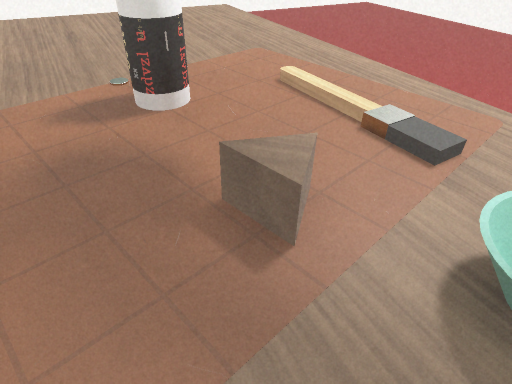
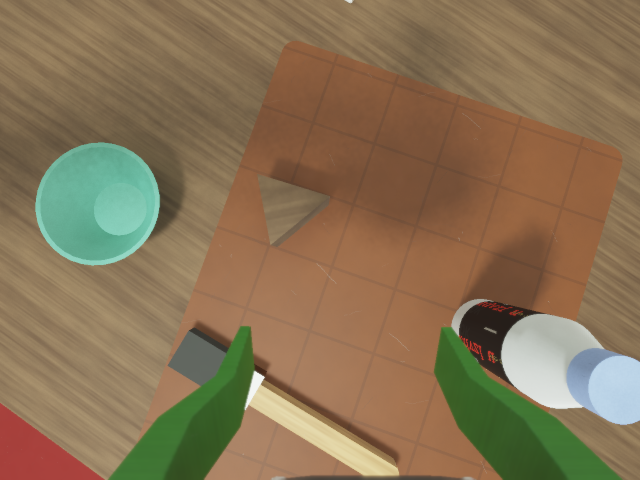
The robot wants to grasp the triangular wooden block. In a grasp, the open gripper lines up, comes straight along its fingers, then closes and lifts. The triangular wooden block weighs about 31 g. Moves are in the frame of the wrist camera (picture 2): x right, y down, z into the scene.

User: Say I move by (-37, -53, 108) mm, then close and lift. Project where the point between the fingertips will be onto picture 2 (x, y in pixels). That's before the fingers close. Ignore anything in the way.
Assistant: (282, 225)

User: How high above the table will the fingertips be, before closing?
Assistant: 43 mm

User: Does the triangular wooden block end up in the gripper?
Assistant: No
